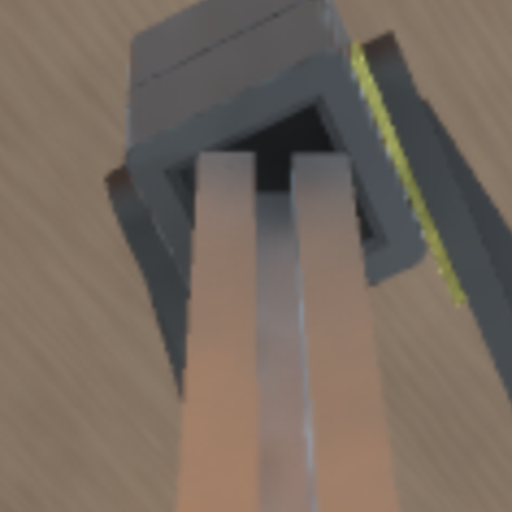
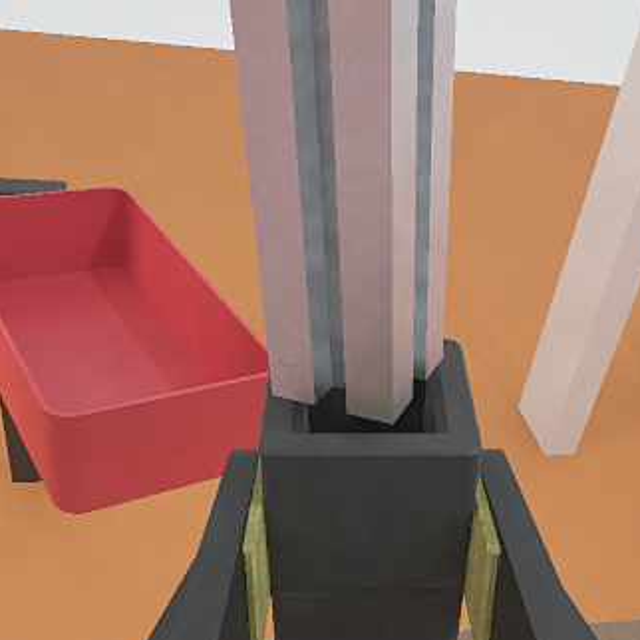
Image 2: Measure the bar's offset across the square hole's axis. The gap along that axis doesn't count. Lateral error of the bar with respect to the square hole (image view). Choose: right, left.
Left
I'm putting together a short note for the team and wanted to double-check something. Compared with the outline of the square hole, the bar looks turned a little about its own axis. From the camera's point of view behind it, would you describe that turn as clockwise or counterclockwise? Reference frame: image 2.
Clockwise
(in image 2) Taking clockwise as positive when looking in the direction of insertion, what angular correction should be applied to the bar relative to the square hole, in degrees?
-26°
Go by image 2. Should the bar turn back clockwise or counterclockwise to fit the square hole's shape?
counterclockwise
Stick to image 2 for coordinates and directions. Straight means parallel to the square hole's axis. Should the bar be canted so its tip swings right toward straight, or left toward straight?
Left
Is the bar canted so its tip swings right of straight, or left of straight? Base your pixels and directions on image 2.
Right
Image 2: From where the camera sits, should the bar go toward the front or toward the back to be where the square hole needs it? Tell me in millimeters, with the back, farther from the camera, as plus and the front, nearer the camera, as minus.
+1 mm
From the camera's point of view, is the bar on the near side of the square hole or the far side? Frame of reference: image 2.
The near side.
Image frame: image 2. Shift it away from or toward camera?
Away
